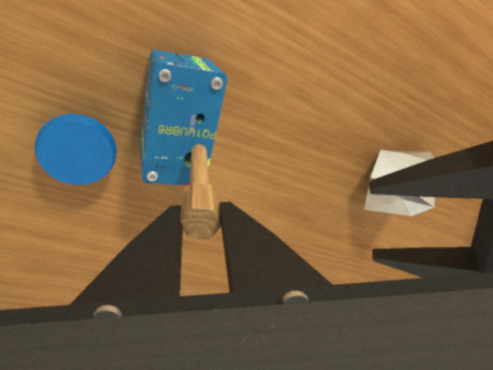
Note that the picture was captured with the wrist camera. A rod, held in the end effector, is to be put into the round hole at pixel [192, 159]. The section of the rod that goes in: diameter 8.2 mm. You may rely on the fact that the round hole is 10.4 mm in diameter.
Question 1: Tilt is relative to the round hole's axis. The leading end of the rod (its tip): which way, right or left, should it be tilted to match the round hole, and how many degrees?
Left, 7°
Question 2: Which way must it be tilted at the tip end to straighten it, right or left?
left
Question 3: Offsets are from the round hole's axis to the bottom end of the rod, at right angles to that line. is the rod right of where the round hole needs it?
yes
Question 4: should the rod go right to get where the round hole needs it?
no
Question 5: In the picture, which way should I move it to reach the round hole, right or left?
left
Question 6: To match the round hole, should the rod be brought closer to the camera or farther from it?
Farther
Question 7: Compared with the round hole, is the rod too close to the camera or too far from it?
Too close
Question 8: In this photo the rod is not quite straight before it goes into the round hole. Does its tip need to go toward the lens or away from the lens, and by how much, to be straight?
Toward the lens, 10°
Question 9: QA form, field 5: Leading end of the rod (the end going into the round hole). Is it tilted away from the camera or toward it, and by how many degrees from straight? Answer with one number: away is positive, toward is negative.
10°
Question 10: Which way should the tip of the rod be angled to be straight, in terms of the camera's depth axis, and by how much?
Toward the camera, 10°
